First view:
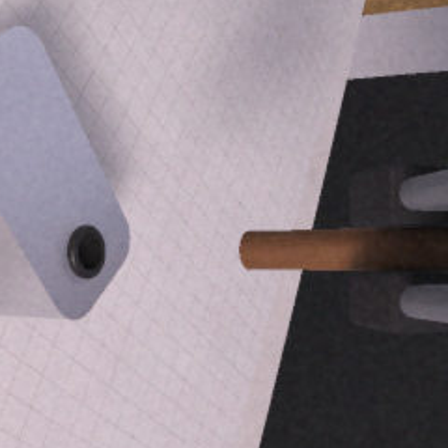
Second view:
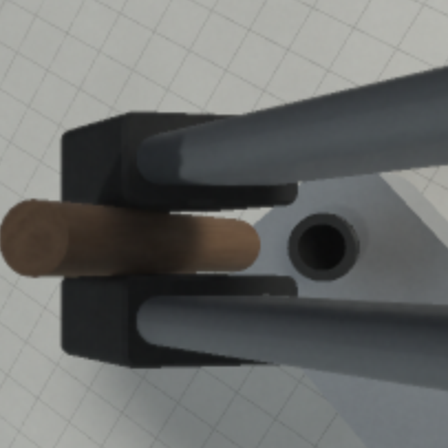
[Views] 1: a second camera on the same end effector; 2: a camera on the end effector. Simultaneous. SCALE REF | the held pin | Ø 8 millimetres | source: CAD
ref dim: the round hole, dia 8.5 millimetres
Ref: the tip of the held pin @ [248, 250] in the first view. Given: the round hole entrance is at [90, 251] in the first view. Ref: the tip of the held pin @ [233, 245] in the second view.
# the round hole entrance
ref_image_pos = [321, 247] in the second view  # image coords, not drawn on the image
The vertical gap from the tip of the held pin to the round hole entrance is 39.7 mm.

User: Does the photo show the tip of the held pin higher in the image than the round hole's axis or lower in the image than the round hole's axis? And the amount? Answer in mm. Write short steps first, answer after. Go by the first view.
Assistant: Leading end at [248, 250], round hole at [90, 251]
Gap along the axis ≈ 39.7 mm
Pushed straight in, it lands at [99, 251]
Its miss has a component of 0.2 px up in the image
Scale that way ≈ 4.31 px/mm
Offset = 0.2 / 4.31 = 0.0 mm
Answer: 0.0 mm

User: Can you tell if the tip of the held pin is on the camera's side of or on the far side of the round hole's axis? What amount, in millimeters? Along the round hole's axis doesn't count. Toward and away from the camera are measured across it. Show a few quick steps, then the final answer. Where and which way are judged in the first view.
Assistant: The first view: leading end at [248, 250], round hole at [90, 251]
The second view: leading end at [233, 245], round hole at [321, 247]
Let g be the gap along the axis, d the offset away from the first view's camera, and s the offset downward in the first view
s ≈ 0.0 mm
In the first view it looks 32.5 mm out along the axis: 0.76 g + 0.65 d = 32.5
In the second view it looks 12.6 mm out along the axis: 0.23 g + 0.97 d + 0.06 s = 12.6
Solving: g = 39.7 mm, d = 3.6 mm
Answer: Far side, 3.6 mm

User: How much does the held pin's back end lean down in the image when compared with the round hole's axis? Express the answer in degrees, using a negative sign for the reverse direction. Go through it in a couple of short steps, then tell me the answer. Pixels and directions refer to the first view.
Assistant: Leading end at [248, 250]
30 mm back along its center line: [387, 249]
If it were straight, that would be at [387, 249]
The difference has a component of 0.0 px down in the image
At about 5.26 px/mm, that's 0.0 / 5.26 = 0.0 mm
Its back end leans asin(0.0 / 30) = 0° that way
Answer: 0
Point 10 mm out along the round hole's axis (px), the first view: [124, 251]
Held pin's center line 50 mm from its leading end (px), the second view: [97, 240]
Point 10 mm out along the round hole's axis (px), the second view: [307, 246]
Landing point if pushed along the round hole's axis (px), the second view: [302, 247]
